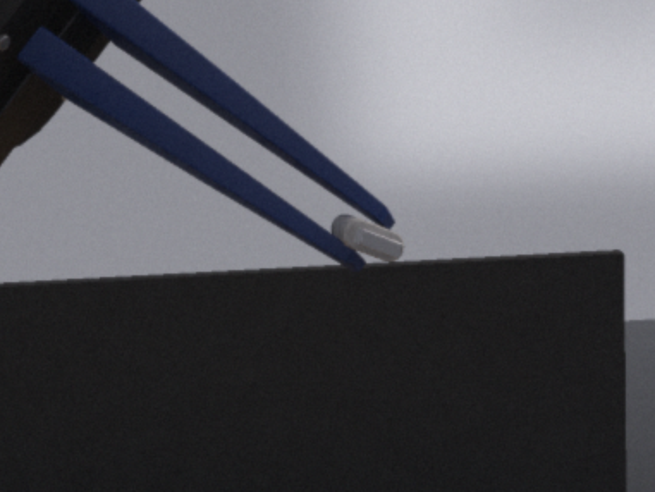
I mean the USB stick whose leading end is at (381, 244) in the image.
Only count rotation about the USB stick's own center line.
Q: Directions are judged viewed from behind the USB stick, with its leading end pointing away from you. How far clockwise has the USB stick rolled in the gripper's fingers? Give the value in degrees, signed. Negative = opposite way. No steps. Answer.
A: +16

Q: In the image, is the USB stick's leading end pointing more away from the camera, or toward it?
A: Toward
